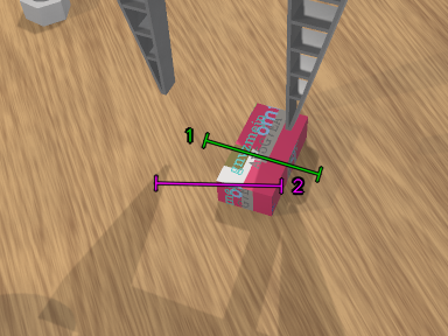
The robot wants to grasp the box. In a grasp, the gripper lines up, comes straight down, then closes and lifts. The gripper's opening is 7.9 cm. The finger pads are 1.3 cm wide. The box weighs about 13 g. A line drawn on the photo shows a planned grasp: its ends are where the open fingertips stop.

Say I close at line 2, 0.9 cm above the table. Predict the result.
A finger hits the box on the way in.
